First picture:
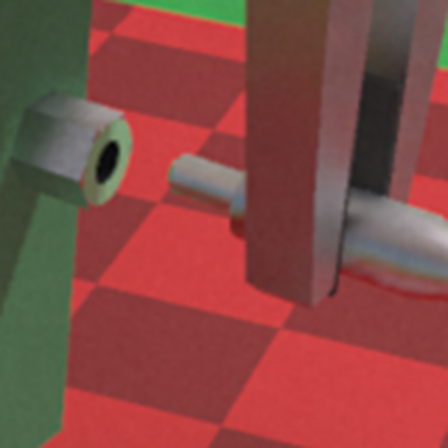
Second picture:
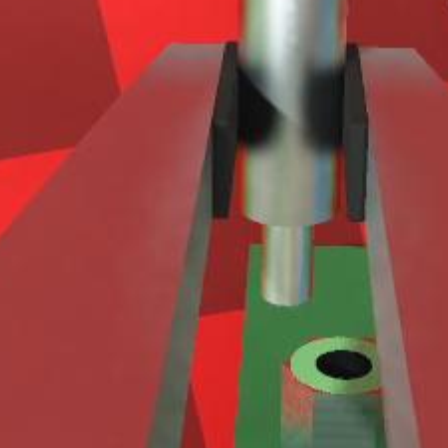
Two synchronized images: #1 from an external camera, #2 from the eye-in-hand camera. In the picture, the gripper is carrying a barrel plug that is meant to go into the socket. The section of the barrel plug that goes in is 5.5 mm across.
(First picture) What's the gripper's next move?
Shift the barrel plug 1.6 mm down in the image and 6.3 mm towards the camera. Then guide it straight in.
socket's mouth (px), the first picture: [107, 162]
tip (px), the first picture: [175, 172]
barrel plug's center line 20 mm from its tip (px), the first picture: [313, 219]
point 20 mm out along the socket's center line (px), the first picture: [244, 209]
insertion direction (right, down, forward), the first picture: [-0.85, -0.29, 0.44]
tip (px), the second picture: [286, 300]
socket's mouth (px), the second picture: [343, 364]
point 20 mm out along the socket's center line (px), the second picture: [350, 191]
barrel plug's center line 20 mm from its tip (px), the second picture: [290, 123]
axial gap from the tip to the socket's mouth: 6.5 mm
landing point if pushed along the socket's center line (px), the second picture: [285, 354]
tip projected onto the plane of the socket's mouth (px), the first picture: [131, 157]
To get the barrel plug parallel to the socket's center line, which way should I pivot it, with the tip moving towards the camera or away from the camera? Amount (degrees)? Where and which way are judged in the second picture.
0 degrees
